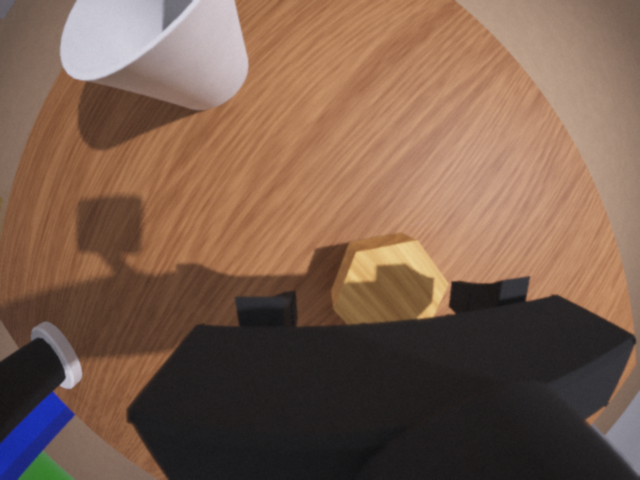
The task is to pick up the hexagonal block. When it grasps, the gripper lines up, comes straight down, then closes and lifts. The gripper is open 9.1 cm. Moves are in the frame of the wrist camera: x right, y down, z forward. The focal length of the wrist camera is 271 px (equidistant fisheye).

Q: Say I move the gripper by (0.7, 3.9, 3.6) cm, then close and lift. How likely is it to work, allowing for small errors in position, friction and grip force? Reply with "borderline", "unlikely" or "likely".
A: borderline

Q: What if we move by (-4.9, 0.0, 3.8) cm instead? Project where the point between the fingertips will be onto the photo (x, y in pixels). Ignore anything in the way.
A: (296, 289)

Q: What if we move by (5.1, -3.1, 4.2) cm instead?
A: (432, 244)

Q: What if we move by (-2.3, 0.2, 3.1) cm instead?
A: (334, 294)

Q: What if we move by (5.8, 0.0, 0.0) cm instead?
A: (467, 295)
